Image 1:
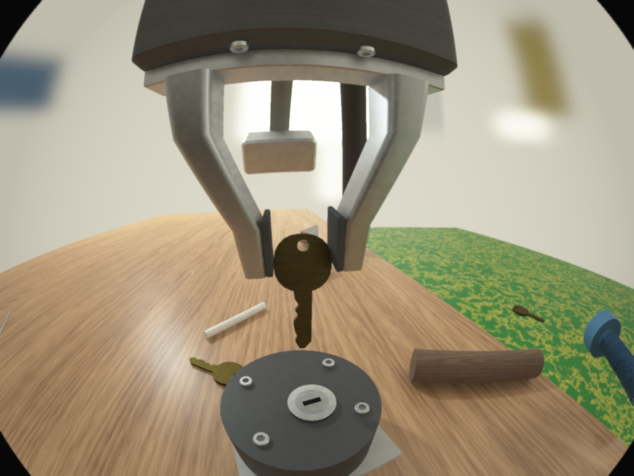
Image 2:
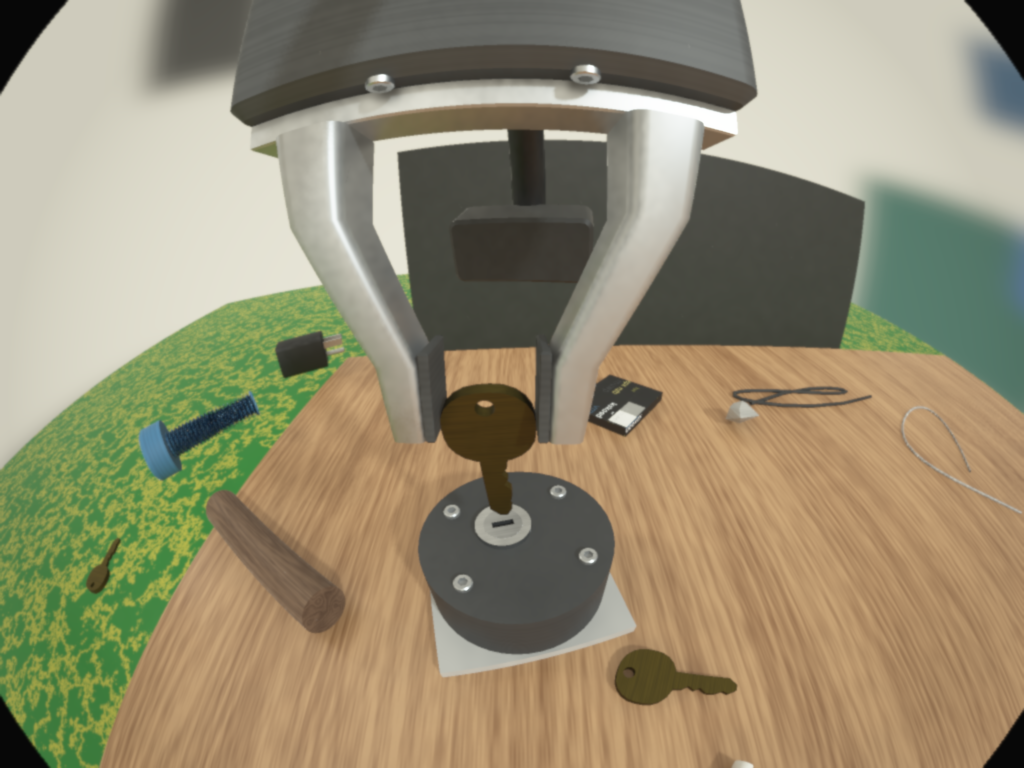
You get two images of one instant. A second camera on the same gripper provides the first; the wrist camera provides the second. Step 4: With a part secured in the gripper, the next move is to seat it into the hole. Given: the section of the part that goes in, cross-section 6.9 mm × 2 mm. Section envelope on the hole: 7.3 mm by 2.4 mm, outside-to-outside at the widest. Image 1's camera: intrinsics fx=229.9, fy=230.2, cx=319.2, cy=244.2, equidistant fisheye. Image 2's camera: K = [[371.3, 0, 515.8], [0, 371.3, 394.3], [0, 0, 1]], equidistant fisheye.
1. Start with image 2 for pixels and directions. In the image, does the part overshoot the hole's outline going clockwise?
Yes.

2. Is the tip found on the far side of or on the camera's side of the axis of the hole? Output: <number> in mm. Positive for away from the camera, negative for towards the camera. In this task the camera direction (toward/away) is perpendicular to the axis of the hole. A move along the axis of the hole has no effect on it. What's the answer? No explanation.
-12.3

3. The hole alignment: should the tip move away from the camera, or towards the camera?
Away

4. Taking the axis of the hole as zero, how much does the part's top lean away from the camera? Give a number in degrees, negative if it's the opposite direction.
-9

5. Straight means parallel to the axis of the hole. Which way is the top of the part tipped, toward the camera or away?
toward

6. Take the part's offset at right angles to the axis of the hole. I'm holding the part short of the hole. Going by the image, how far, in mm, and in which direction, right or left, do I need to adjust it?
0.7 mm, left

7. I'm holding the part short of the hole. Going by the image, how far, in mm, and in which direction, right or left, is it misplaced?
0.7 mm, right

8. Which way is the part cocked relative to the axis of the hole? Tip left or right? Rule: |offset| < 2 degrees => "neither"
Right

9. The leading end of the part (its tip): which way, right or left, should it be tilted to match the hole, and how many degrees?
Left, 3°
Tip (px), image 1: x=301, y=347
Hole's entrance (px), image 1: x=311, y=401
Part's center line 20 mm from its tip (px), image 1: x=302, y=297
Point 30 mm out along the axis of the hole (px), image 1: x=311, y=343
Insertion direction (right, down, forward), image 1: [-0.01, 0.97, 0.23]
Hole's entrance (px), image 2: x=502, y=523
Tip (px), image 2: x=504, y=511
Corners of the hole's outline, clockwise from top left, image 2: x=491, y=522, x=512, y=518, x=514, y=524, x=492, y=528
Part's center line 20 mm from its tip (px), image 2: x=495, y=464
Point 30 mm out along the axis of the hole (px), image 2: x=496, y=453
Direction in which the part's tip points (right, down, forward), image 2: [0.08, 0.78, 0.62]
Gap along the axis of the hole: 19.0 mm
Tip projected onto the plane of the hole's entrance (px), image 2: x=507, y=552
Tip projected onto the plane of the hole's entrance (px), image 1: x=303, y=380

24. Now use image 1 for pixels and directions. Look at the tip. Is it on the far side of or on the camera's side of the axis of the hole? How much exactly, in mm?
11.9 mm to the far side

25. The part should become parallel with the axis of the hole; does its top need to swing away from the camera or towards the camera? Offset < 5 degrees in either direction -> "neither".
Towards

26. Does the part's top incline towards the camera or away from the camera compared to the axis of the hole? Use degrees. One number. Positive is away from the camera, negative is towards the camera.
9
